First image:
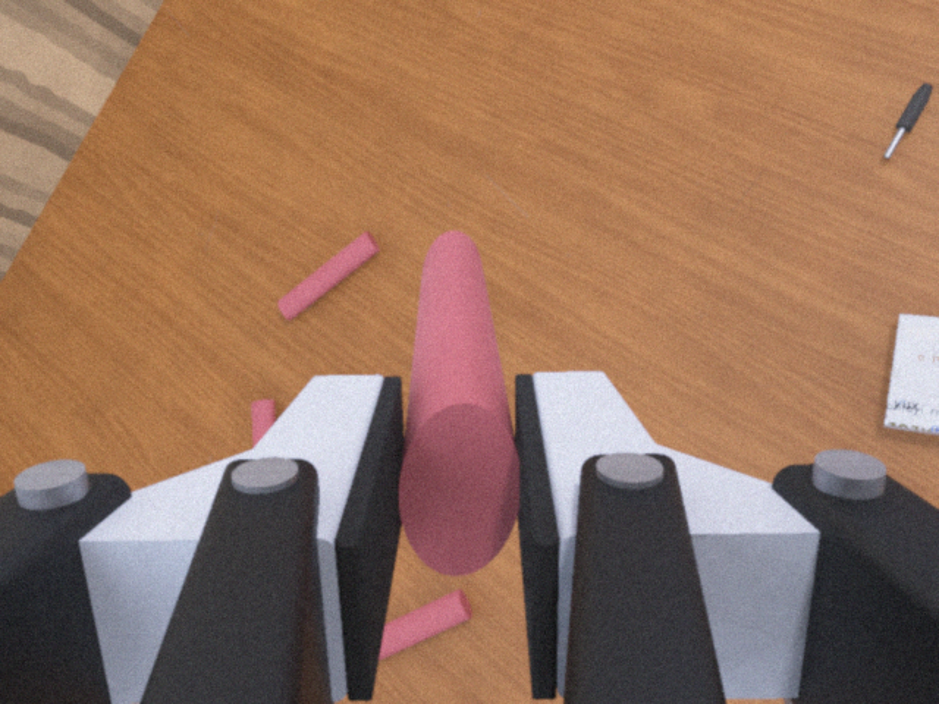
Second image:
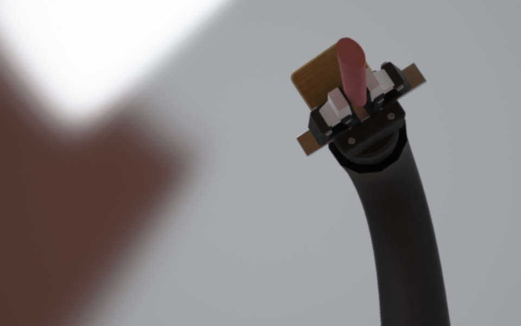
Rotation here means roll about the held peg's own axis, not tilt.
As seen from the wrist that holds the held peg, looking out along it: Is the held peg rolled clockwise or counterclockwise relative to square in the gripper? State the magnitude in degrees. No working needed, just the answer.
clockwise, 5 degrees
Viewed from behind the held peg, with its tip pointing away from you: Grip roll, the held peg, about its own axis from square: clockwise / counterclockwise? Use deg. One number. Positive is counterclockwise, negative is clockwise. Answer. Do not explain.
-5
